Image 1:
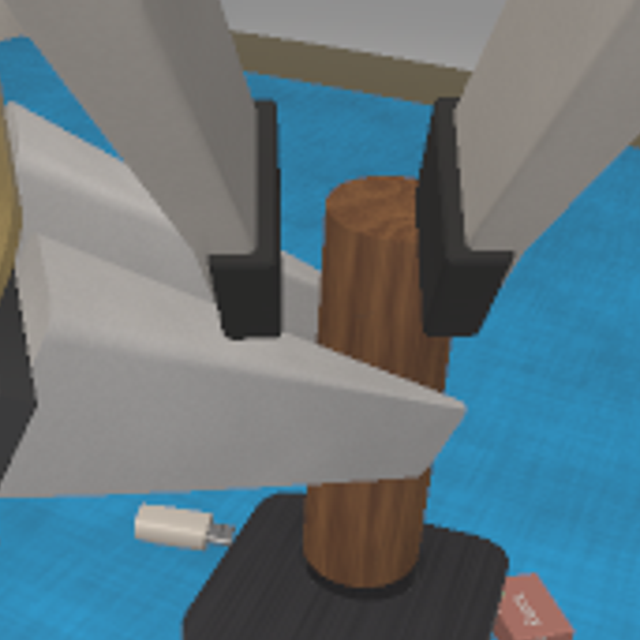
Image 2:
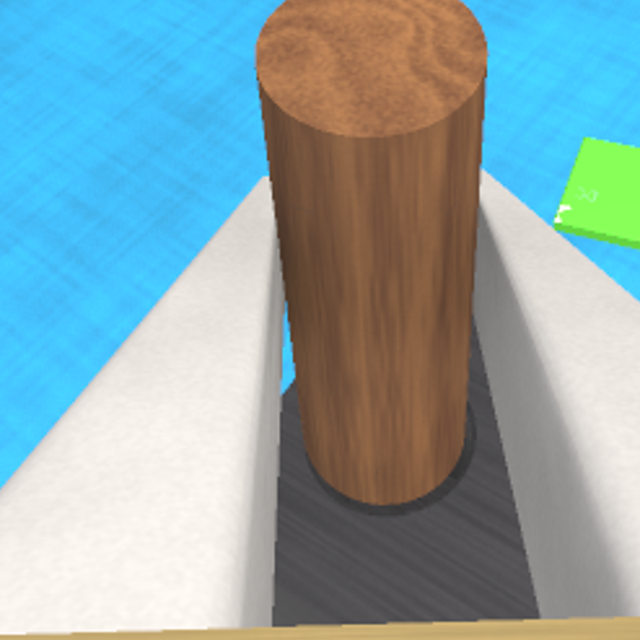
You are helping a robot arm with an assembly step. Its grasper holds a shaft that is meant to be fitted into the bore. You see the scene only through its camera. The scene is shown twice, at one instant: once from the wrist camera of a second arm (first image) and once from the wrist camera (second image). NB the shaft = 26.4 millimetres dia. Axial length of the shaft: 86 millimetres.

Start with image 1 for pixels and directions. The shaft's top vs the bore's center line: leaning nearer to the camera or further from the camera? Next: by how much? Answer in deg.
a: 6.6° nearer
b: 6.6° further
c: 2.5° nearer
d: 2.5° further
a
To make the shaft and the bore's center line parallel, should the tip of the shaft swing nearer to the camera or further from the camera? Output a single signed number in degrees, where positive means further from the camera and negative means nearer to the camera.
-6.6
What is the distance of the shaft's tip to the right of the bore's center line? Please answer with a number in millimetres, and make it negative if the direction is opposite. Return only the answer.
-0.9
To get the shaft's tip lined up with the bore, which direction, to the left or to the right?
Right
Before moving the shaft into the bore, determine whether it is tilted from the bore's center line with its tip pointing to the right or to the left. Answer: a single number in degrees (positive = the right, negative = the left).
0.8
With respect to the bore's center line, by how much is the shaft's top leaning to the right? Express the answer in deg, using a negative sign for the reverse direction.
-0.8
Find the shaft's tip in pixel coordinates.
(360,545)
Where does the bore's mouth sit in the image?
(362,560)
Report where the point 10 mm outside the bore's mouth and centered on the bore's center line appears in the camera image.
(367,525)
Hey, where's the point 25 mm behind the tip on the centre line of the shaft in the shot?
(370,462)
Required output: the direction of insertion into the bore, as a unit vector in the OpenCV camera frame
[-0.06, 0.91, 0.41]
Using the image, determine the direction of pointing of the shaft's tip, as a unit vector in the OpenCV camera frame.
[-0.03, 0.86, 0.51]
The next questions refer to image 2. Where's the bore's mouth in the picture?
(389,432)
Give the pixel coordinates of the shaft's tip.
(383,423)
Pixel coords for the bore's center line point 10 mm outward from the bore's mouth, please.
(382,398)
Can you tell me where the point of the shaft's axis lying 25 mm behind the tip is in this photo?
(380,339)
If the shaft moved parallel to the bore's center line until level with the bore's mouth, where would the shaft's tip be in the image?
(386,437)
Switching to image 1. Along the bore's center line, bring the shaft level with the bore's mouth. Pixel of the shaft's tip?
(358,558)
